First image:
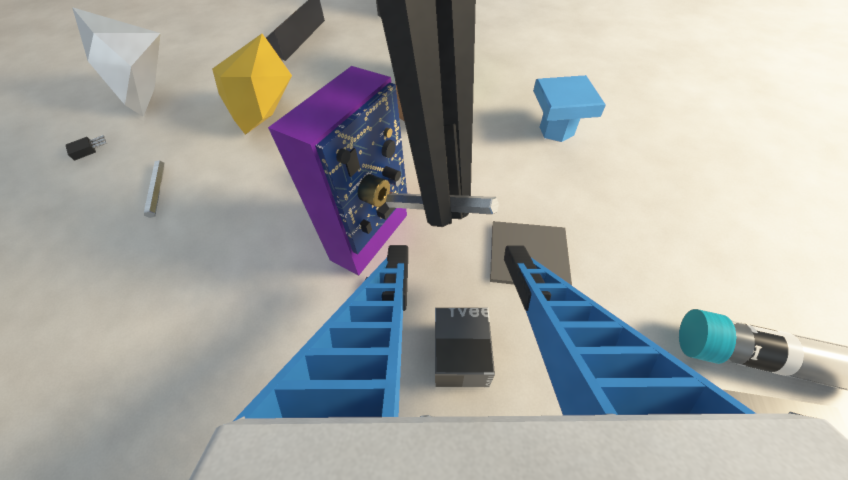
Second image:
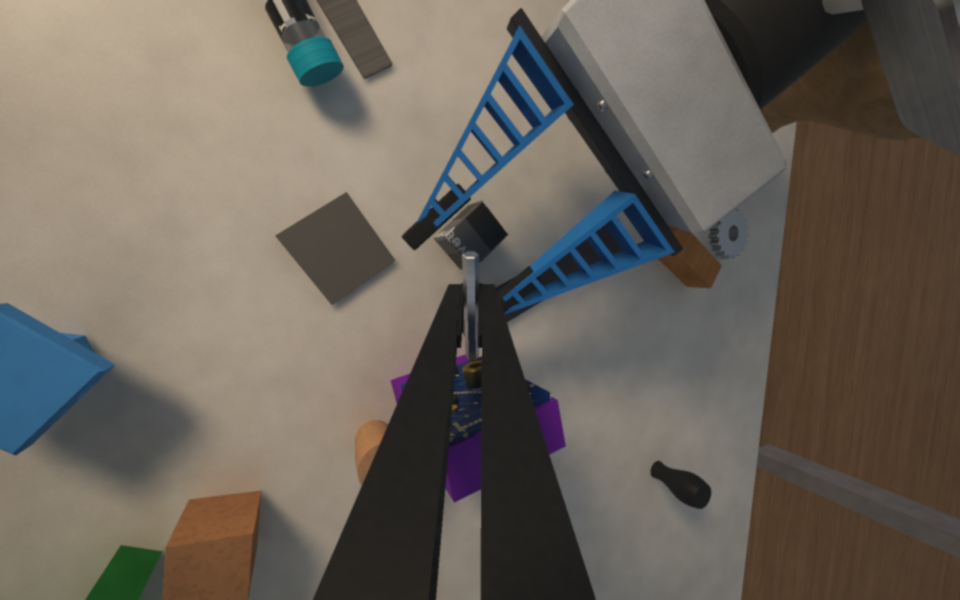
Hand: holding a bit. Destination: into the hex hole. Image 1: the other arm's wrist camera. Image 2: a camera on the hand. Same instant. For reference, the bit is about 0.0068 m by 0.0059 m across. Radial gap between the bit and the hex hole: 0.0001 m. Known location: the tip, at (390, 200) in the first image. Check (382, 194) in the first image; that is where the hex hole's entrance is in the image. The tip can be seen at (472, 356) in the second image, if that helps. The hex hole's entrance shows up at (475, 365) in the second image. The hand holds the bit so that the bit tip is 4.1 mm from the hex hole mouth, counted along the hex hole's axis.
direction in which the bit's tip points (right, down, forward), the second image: [0.00, 0.84, 0.55]
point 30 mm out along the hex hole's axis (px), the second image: (462, 304)
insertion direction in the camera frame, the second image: [0.20, 0.96, 0.19]
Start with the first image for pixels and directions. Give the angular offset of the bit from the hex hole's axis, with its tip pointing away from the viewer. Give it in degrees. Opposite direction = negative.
20
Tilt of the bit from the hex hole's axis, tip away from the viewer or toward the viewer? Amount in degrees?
away, 20 degrees
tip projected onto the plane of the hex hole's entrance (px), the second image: (474, 364)
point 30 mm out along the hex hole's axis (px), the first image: (439, 218)
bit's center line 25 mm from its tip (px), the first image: (432, 202)
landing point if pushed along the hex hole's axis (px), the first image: (382, 197)
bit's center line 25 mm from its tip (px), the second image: (471, 313)
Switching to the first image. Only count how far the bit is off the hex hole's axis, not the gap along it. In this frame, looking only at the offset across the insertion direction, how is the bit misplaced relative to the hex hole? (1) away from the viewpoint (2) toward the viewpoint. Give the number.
1
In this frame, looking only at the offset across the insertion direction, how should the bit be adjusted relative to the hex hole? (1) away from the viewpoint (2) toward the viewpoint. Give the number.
2
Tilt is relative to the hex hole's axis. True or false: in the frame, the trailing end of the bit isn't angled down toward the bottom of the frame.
True
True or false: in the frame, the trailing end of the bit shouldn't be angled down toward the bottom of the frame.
False
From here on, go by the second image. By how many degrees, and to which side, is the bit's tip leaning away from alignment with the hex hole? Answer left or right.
8 degrees, left
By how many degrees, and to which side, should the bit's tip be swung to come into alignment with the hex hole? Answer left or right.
8 degrees, right
